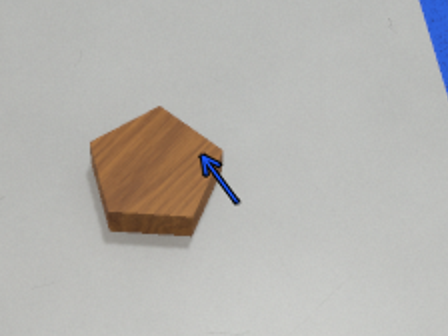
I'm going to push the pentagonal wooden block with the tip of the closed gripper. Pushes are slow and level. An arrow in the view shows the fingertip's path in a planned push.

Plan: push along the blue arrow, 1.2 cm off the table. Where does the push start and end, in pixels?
From (236, 201) to (203, 156)

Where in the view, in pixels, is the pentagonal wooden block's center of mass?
(154, 175)

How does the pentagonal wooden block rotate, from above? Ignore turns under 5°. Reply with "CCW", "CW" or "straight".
CCW
